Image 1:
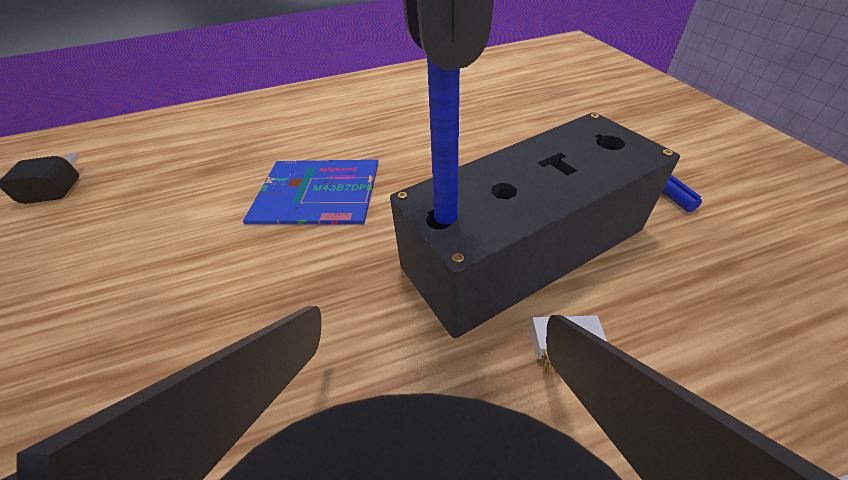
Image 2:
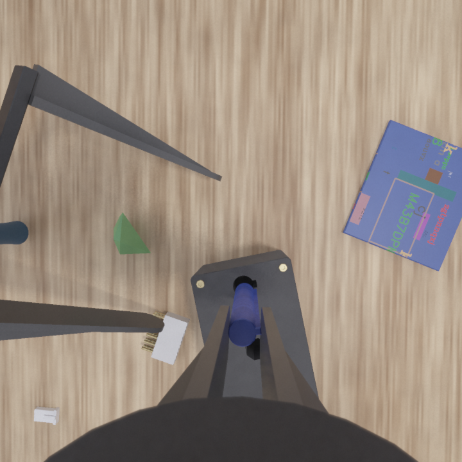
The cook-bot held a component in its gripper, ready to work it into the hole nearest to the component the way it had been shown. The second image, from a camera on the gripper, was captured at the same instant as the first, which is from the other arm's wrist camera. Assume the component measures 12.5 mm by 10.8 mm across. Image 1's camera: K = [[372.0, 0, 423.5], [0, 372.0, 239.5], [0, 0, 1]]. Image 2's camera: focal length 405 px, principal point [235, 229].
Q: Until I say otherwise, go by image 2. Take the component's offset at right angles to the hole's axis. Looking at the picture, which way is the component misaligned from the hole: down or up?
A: Down
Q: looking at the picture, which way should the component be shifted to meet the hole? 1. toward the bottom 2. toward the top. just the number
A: 2
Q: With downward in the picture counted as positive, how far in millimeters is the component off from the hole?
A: +3.5 mm
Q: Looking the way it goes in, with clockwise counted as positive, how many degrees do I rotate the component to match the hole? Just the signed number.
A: -6
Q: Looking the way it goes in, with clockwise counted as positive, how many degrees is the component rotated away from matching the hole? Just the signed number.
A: +6
